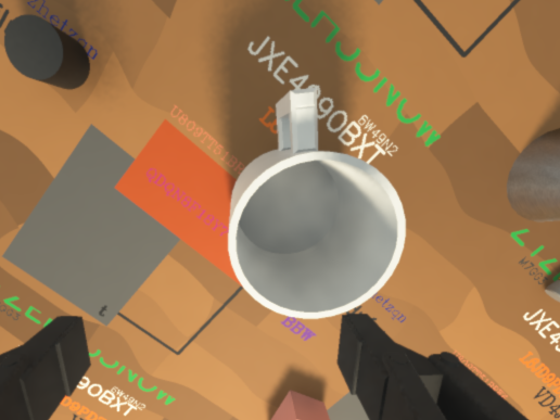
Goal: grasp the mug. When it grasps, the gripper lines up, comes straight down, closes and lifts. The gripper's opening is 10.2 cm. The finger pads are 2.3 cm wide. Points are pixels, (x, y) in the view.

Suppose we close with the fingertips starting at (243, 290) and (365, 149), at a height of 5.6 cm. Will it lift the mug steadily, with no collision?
Yes.
